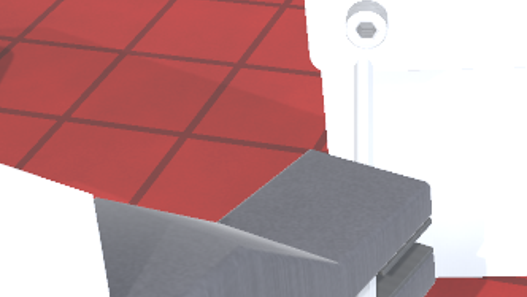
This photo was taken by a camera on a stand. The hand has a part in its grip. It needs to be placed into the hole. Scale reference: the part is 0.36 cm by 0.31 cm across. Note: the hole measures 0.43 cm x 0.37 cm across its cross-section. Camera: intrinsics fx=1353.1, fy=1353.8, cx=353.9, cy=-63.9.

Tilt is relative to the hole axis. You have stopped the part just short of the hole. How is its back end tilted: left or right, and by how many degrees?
Right, 3°
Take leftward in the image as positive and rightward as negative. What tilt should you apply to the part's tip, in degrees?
-3°
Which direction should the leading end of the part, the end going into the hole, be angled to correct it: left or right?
right
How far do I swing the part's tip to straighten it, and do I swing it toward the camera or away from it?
4°, away from the camera
